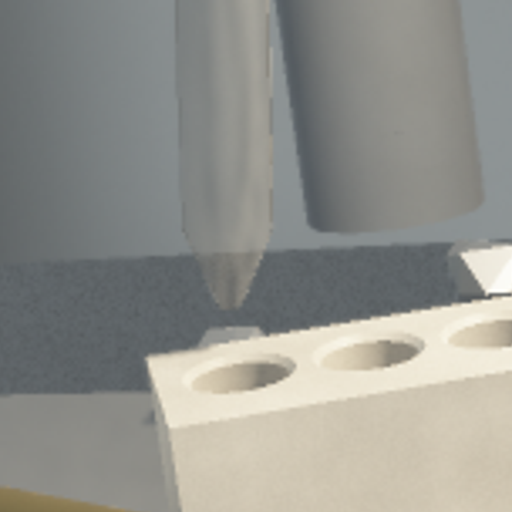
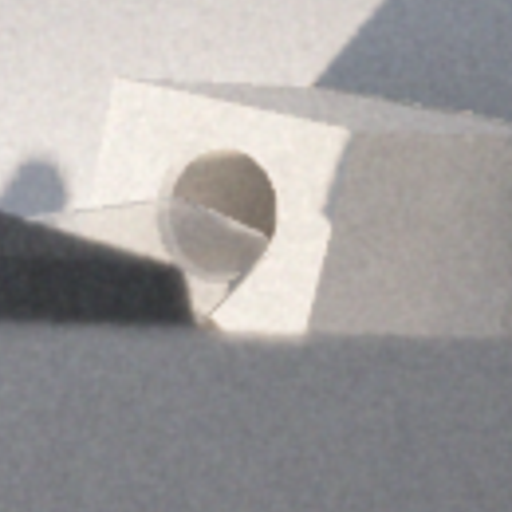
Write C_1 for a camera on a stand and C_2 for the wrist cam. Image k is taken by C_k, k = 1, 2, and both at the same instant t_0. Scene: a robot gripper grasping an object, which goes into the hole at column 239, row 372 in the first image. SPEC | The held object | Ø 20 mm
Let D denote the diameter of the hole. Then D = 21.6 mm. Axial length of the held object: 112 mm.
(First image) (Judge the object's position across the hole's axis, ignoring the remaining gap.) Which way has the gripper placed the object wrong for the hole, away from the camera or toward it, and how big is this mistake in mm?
Away from the camera, 16.4 mm.
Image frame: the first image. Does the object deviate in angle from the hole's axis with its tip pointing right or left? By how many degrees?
left, 6°
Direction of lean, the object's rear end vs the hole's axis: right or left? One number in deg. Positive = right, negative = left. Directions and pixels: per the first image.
6
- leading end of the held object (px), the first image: (229, 305)
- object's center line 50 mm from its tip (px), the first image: (224, 83)
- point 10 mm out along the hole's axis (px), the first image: (233, 329)
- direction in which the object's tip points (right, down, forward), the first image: [0.01, 0.93, 0.36]
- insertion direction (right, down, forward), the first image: [0.12, 0.92, 0.36]
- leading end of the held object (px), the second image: (256, 247)
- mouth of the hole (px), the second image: (215, 211)
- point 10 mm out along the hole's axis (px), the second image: (174, 212)
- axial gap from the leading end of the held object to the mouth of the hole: 10.0 mm
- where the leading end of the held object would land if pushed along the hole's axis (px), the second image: (297, 245)
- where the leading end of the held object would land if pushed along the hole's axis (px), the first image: (235, 348)
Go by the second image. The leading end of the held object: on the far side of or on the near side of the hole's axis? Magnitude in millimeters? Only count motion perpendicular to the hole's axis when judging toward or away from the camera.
near side, 15.2 mm
